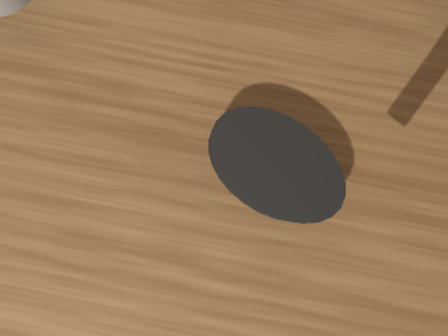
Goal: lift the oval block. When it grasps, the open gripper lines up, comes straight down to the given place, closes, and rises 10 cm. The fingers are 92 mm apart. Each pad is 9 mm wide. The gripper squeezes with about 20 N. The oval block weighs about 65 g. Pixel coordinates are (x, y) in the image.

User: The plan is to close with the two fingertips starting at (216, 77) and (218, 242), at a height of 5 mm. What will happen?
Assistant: It slips out as the fingers close.
